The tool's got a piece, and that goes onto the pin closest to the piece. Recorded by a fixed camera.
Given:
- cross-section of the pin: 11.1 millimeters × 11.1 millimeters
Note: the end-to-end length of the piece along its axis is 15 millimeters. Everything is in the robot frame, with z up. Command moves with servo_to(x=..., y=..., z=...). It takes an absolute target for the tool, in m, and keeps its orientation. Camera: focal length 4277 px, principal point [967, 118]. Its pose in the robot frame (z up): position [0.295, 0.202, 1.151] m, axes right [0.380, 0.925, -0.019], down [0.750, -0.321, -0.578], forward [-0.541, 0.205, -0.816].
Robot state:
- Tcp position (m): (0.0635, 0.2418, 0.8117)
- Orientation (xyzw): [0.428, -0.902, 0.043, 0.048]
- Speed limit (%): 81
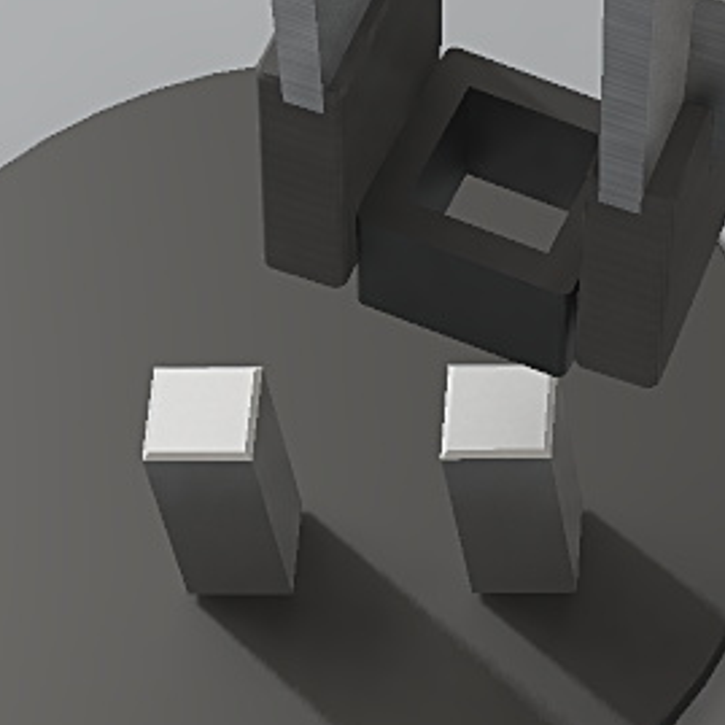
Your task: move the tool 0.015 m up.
servo_to(x=0.0635, y=0.2418, z=0.8267)

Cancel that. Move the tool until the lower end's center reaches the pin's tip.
servo_to(x=0.0654, y=0.2380, z=0.7886)
